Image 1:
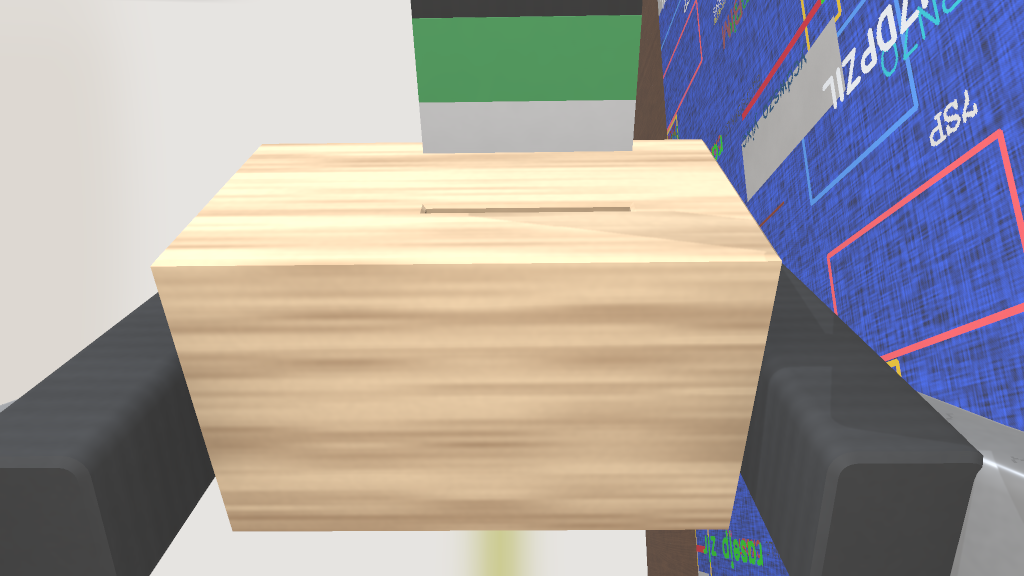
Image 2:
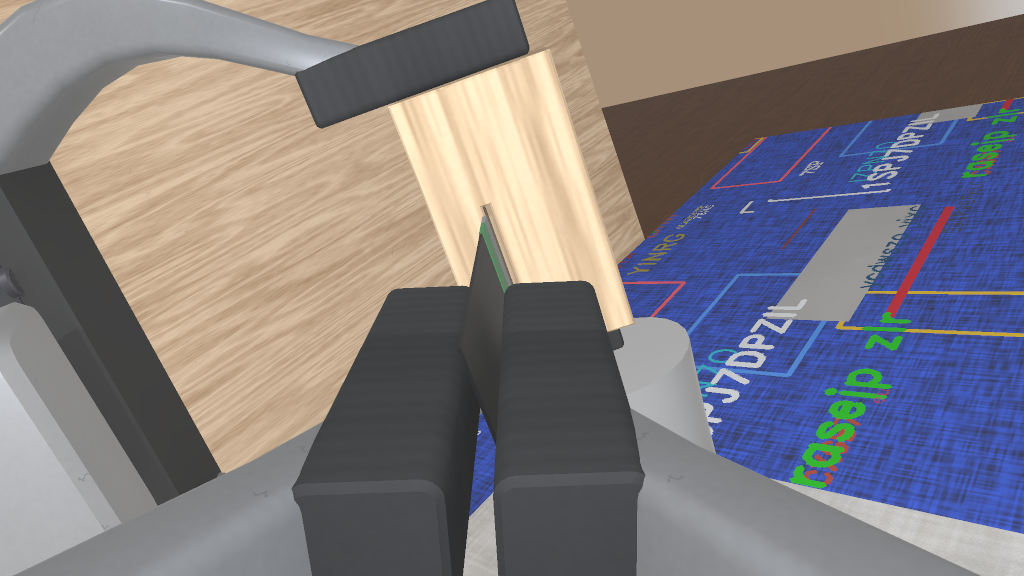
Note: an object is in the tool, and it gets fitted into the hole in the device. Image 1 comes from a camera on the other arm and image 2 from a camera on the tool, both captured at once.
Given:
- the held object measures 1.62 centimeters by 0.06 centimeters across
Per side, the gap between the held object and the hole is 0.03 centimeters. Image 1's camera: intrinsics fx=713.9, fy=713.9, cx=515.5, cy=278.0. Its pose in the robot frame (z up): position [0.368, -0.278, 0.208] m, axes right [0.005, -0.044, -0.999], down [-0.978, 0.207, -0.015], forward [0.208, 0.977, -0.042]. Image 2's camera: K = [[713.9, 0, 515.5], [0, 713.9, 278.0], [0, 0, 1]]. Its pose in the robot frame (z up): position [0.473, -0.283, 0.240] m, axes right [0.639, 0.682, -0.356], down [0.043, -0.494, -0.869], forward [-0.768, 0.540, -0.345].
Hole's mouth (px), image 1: (527, 207)
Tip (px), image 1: (527, 150)
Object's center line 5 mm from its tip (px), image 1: (527, 86)
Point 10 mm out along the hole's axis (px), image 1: (527, 84)
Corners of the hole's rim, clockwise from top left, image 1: (425, 205), (630, 203), (632, 209), (424, 211)
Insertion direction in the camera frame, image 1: [0.01, 0.86, 0.50]
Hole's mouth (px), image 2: (504, 255)
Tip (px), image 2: (502, 265)
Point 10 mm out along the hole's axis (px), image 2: (502, 276)
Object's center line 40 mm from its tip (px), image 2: (493, 390)
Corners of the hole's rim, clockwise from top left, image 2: (482, 207), (489, 204), (524, 301), (517, 304)
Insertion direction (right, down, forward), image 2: [0.00, -0.32, 0.95]
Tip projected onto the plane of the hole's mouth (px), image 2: (503, 256)
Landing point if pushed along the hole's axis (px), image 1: (527, 208)

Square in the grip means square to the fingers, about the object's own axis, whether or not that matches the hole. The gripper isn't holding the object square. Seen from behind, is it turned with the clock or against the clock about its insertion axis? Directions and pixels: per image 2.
It's turned against the clock.

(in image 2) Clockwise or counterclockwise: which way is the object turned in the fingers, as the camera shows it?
counterclockwise

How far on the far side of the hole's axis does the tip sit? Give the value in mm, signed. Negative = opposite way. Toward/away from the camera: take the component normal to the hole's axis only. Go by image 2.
0.1

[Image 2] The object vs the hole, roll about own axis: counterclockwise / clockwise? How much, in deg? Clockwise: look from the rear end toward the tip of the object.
0°

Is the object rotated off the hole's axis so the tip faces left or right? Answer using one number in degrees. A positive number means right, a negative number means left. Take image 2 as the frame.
0
